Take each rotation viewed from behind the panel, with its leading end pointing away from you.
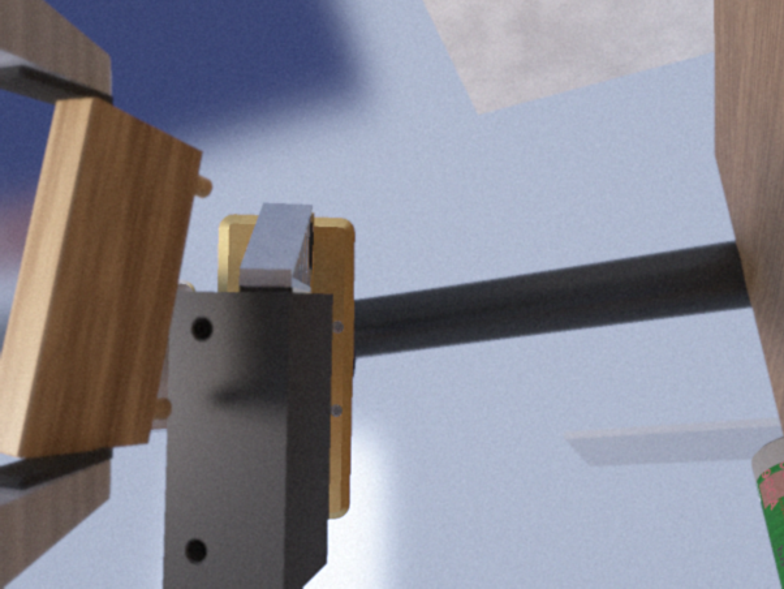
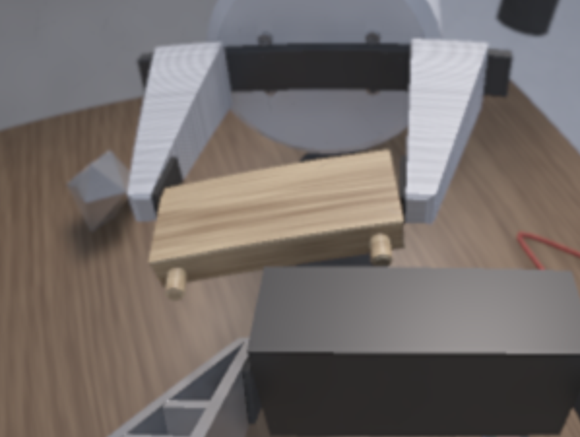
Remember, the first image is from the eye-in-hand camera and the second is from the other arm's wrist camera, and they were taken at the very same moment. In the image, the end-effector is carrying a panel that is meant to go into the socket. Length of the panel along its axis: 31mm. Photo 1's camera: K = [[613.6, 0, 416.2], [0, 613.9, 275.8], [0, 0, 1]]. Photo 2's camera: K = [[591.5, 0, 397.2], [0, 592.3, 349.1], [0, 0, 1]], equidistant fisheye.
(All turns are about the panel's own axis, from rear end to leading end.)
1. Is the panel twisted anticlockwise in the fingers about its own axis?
no

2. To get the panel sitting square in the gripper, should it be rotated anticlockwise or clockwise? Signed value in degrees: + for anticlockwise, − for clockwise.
4.7
